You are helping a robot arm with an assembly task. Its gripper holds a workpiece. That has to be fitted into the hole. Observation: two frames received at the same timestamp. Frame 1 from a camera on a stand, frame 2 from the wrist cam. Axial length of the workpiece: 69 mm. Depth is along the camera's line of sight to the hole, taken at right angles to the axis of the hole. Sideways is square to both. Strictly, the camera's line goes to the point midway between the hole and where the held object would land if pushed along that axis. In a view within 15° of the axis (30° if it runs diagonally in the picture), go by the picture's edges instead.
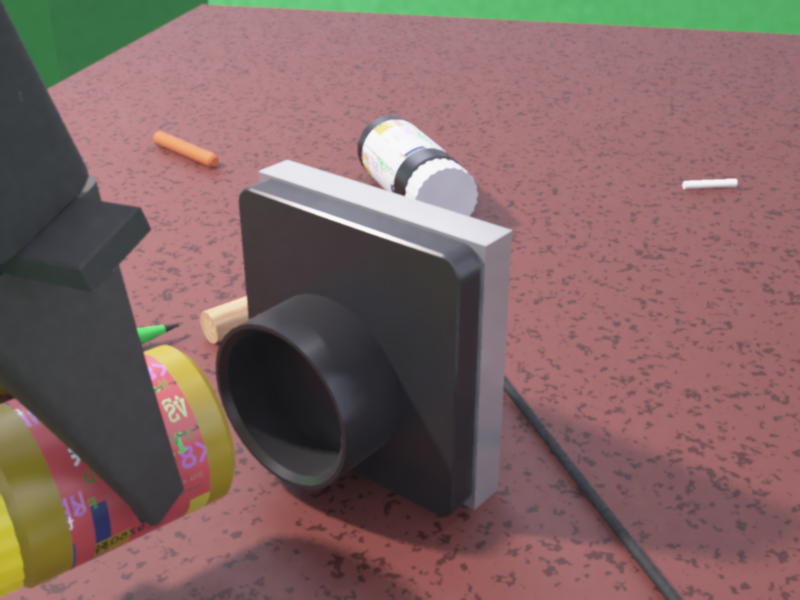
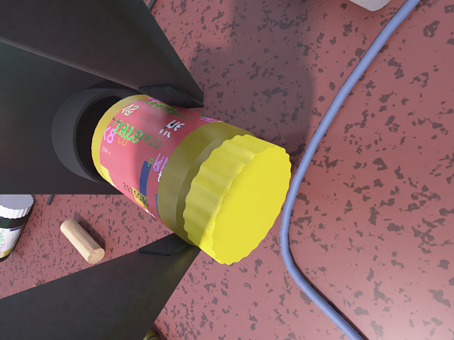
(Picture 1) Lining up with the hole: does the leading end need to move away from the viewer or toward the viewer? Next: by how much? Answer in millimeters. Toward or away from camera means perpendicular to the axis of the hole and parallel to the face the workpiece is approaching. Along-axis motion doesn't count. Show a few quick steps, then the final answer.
Picture 1: leading end at (196, 419), hole at (277, 408)
Picture 2: leading end at (137, 141), hole at (123, 139)
Let g be the gap along the axis, d the offset away from picture 1's camera, and s the offset downward in picture 1
s ≈ -9.3 mm
In picture 1 it looks 20.4 mm out along the axis: 0.83 g + 0.56 d + 0.01 s = 20.4
In picture 2 it looks -0.1 mm across the axis (down is positive): 0.74 d - 0.67 s = -0.1
Solving: g = 30.5 mm, d = -8.6 mm
So: 8.6 mm away
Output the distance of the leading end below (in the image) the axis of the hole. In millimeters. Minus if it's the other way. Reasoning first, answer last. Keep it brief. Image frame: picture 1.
Leading end at (196, 419), hole at (277, 408)
Gap along the axis ≈ 30.4 mm
Pushed straight in, it lands at (275, 373)
Its miss has a component of 31.3 px toward the top of the picture
Scale that way ≈ 3.37 px/mm
Offset = 31.3 / 3.37 = 9.3 mm
So: -9.3
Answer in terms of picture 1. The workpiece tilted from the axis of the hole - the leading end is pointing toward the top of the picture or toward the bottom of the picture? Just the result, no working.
Down
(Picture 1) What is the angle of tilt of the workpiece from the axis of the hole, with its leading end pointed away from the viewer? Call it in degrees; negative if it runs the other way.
-8
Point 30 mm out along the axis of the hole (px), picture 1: (200, 456)
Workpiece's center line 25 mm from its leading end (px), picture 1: (110, 455)
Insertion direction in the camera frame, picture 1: [0.63, -0.37, 0.68]
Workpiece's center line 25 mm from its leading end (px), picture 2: (171, 160)
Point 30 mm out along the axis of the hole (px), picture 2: (157, 146)
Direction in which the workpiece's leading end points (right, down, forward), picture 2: [-0.75, -0.37, 0.55]
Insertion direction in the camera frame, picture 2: [-0.80, -0.18, 0.57]
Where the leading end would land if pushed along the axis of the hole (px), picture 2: (102, 134)
